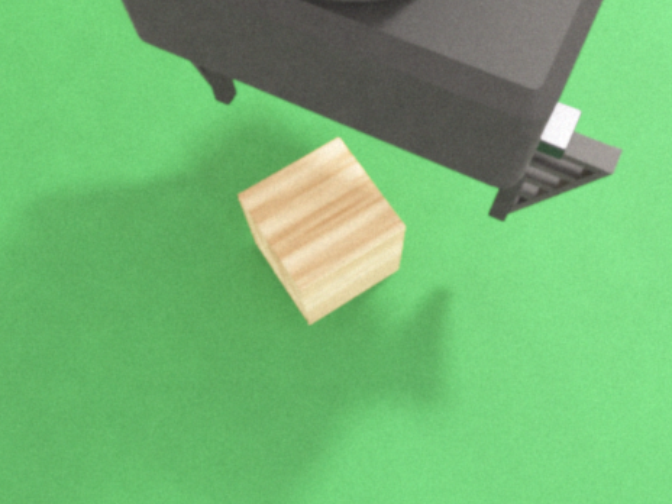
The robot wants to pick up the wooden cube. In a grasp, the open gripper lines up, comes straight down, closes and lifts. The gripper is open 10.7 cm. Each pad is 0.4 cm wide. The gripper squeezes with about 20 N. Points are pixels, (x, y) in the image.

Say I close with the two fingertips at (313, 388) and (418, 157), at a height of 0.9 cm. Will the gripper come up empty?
Yes.
